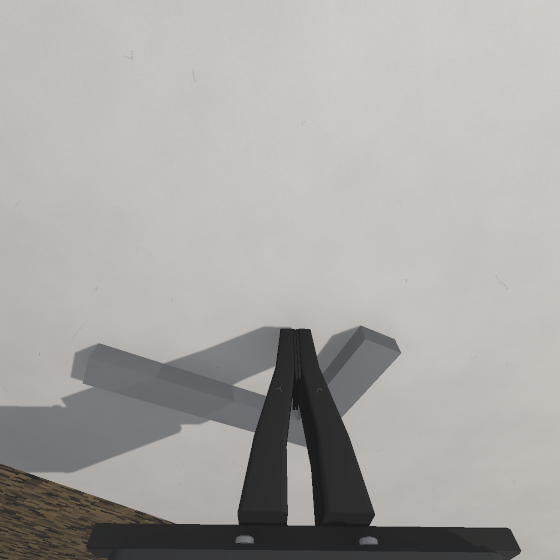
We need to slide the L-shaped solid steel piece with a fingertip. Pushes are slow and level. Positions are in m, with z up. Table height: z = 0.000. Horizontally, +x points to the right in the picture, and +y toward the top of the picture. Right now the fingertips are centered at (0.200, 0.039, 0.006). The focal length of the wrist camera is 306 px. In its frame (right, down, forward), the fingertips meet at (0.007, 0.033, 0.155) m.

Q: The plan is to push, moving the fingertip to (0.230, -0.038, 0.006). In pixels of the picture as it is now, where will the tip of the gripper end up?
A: (338, 436)

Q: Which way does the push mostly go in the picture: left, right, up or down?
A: down

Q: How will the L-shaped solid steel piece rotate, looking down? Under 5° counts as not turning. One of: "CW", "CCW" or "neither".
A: CW

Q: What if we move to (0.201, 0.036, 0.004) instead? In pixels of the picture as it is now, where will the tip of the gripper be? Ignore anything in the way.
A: (295, 347)

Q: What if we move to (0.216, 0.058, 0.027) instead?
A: (336, 346)

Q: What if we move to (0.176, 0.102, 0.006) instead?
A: (239, 228)
